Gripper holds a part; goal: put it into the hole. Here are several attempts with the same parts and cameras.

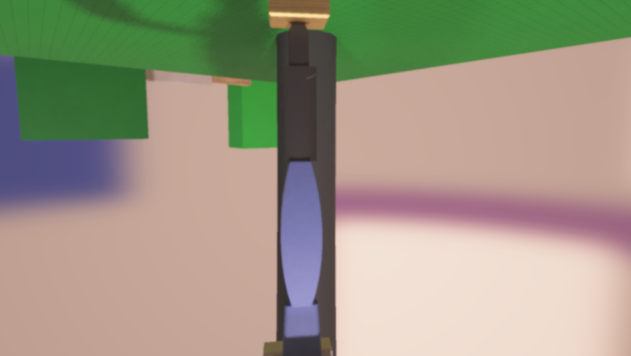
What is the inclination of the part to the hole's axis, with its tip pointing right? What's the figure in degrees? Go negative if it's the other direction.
0

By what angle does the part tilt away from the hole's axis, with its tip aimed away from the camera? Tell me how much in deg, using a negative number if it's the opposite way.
0

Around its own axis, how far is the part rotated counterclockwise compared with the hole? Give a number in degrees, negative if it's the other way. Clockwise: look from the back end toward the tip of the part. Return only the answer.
0

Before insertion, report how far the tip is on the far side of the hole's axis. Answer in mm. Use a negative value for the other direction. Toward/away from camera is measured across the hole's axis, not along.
0.0
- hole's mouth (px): [298, 23]
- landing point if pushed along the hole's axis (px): [298, 23]
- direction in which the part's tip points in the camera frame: [0.00, -0.99, -0.11]

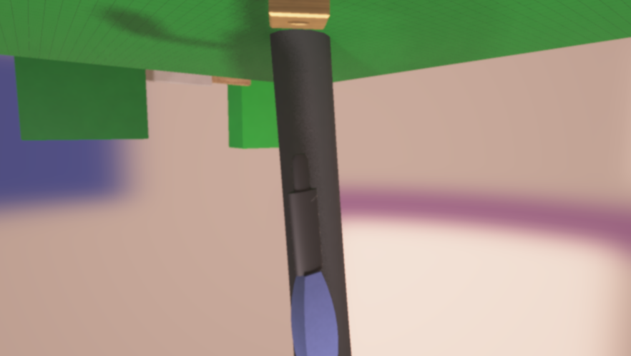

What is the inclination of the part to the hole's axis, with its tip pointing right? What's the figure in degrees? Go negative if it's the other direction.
-4

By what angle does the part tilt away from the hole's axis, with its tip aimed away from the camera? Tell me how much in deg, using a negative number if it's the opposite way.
-3

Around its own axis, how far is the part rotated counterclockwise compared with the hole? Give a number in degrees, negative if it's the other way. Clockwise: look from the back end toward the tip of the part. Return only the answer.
-23

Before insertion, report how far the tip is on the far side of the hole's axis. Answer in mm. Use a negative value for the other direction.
4.0
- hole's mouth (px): [298, 23]
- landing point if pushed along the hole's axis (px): [297, 28]
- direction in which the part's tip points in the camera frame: [-0.07, -0.98, -0.16]

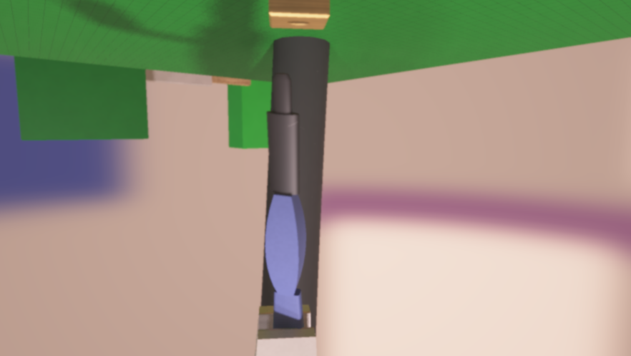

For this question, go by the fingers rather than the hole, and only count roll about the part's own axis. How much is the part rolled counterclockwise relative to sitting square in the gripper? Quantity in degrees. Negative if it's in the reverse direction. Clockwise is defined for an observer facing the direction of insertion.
20

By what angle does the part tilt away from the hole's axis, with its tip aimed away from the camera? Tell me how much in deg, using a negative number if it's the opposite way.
-20

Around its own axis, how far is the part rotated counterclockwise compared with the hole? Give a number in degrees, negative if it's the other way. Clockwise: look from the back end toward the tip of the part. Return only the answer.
18

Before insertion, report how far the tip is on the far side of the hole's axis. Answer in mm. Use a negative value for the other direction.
-0.1
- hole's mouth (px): [298, 23]
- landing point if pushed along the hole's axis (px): [280, 22]
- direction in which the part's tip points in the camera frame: [0.03, -0.90, -0.44]

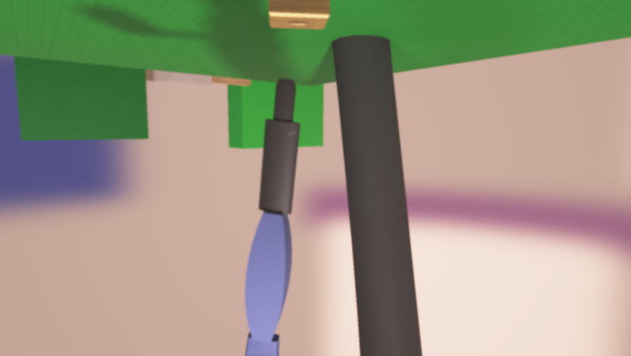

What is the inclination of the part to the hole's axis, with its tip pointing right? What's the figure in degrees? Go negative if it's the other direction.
6

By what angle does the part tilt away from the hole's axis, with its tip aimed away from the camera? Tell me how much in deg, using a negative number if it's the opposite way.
-8

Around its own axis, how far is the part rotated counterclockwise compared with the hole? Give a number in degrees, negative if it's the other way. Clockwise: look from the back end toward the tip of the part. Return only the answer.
13

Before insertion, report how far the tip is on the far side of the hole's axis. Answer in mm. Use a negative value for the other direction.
-2.9
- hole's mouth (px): [298, 23]
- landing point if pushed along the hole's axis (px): [285, 18]
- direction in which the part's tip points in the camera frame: [0.12, -0.97, -0.23]

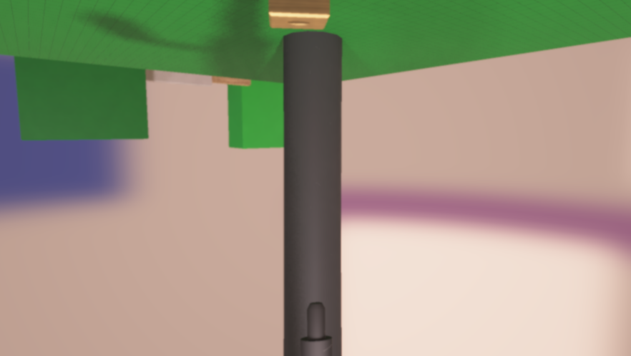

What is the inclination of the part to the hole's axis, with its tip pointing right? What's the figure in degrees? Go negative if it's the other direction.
0

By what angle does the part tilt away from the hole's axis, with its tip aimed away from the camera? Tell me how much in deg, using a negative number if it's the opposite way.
1

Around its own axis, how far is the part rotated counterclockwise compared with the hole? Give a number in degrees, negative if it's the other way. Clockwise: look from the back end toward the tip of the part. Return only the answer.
2

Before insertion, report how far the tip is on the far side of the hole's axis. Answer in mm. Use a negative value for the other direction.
1.8
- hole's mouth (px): [298, 23]
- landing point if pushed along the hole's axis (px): [314, 25]
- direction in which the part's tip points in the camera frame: [-0.01, -1.00, -0.08]

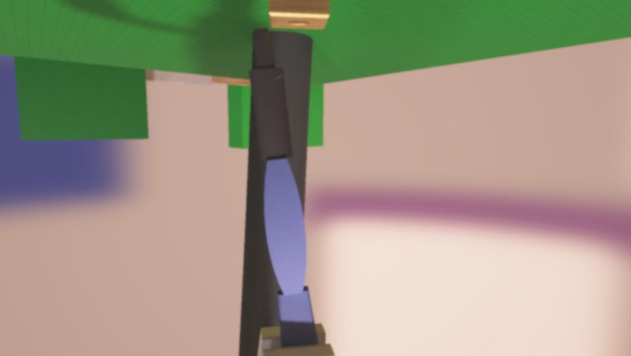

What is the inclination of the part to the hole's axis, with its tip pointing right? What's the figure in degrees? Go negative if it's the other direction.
-6

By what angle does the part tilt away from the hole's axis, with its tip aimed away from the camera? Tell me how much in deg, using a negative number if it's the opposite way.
-2

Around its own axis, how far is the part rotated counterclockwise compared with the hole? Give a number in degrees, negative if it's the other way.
-1

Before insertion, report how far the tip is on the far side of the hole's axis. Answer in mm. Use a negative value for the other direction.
3.8
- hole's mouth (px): [298, 23]
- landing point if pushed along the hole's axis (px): [260, 27]
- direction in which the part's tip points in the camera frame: [-0.10, -0.98, -0.14]
